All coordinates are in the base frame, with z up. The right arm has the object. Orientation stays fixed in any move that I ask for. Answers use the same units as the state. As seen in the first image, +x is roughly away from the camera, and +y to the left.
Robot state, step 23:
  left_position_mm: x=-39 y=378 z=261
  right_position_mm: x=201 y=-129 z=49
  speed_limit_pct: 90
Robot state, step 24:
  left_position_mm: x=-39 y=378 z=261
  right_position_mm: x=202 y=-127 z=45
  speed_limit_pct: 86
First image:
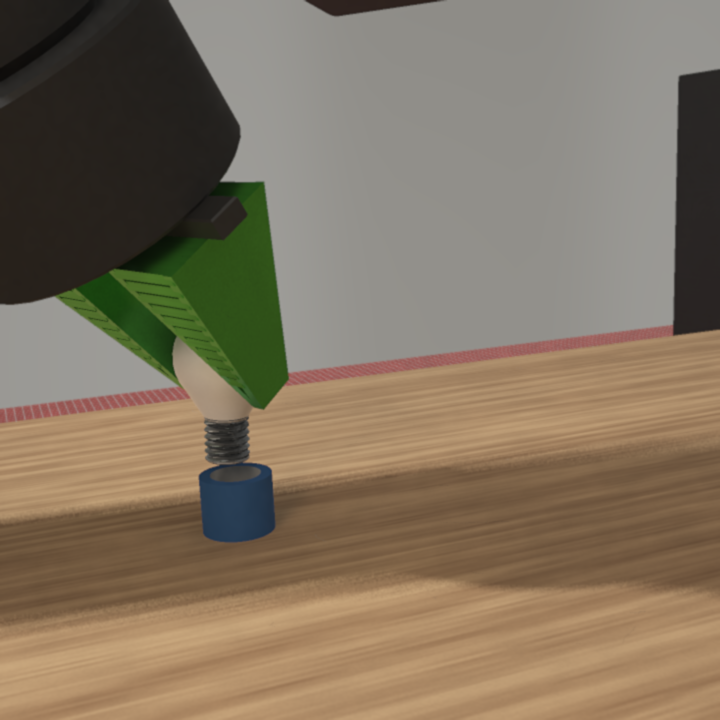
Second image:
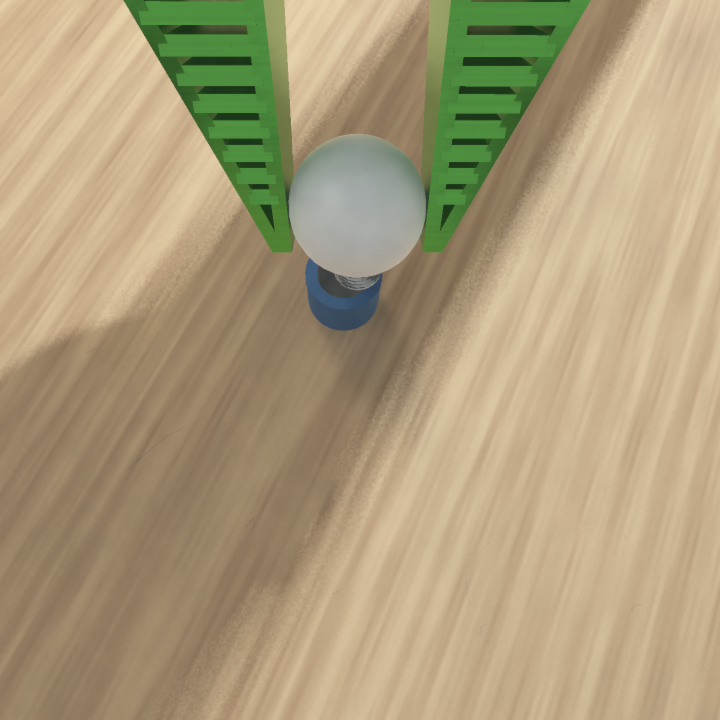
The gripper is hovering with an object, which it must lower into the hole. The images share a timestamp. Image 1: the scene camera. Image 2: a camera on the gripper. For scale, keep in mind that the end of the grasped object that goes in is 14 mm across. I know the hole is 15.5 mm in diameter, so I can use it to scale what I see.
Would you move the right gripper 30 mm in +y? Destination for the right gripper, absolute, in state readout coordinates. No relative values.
x=202 y=-97 z=45
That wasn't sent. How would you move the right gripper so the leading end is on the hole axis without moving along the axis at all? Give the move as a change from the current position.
x=-3 y=-2 z=0
